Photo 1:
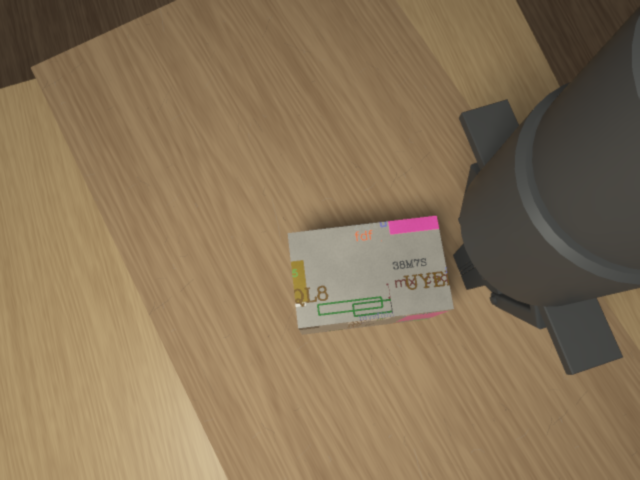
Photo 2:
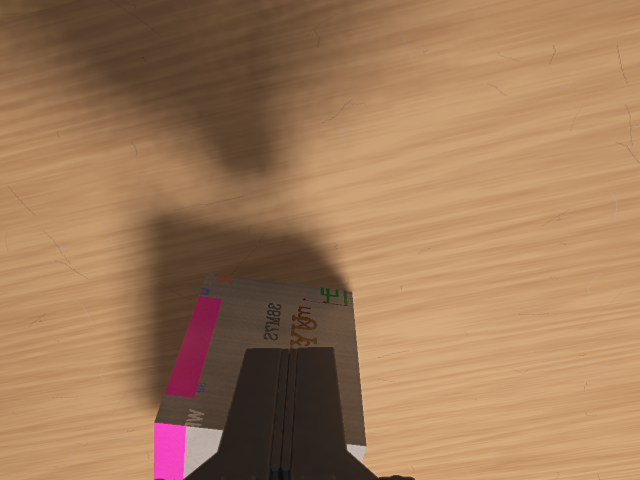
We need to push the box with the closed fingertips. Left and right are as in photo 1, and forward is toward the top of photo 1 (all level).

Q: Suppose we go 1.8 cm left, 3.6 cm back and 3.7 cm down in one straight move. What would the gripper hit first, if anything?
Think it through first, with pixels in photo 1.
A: Path of the gripper's tip: (469, 269) to (428, 333)
Height above the table: 6.2 cm to 2.5 cm
After 1.8 cm, a finger hits the box at (445, 266).
Answer: The box
